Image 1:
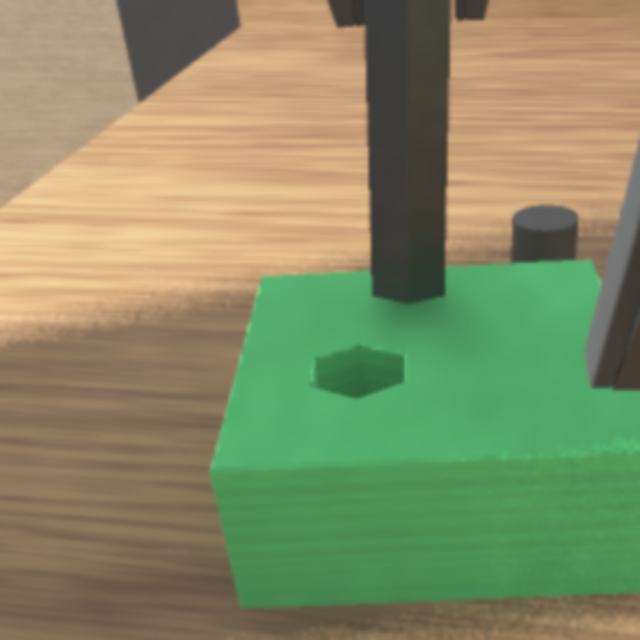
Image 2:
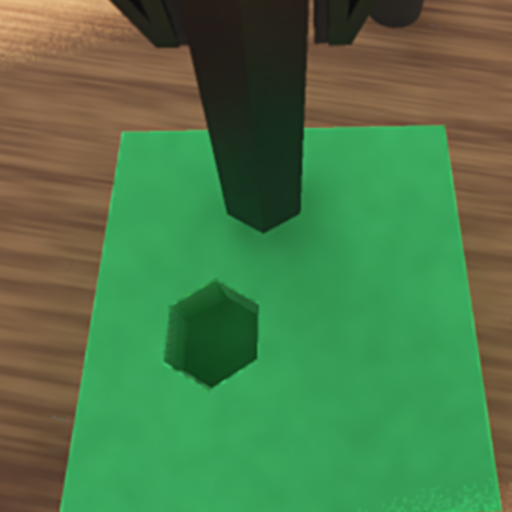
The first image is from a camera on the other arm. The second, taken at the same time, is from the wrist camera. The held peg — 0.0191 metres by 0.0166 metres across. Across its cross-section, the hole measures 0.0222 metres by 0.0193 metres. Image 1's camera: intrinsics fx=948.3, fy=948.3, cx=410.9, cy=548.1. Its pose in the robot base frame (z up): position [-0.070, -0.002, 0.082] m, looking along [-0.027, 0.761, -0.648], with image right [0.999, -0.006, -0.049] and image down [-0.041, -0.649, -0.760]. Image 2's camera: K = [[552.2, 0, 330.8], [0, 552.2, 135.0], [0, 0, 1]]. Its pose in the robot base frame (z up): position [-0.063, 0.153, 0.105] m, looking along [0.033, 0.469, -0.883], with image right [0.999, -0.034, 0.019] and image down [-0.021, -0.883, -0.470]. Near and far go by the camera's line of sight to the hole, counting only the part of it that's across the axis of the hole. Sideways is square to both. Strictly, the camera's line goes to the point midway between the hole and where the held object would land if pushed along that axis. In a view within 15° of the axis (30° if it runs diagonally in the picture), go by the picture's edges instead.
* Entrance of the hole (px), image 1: (358, 369)
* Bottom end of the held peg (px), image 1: (408, 288)
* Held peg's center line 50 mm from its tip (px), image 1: (407, 43)
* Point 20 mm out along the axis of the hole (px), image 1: (349, 279)
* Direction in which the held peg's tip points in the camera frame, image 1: [0.00, 0.81, 0.59]
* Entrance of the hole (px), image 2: (212, 332)
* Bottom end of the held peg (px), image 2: (264, 194)
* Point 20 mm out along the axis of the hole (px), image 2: (193, 315)
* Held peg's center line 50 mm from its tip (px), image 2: (252, 51)
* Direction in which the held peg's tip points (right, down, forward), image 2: [-0.06, 0.53, 0.84]
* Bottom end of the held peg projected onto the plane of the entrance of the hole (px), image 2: (265, 200)
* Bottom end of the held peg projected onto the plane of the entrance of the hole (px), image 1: (409, 303)

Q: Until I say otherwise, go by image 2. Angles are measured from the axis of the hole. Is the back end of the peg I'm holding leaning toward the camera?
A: No.

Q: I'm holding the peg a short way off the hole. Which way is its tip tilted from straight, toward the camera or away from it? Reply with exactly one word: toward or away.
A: toward

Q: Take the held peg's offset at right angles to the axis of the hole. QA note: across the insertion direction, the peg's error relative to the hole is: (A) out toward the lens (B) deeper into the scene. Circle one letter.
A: B
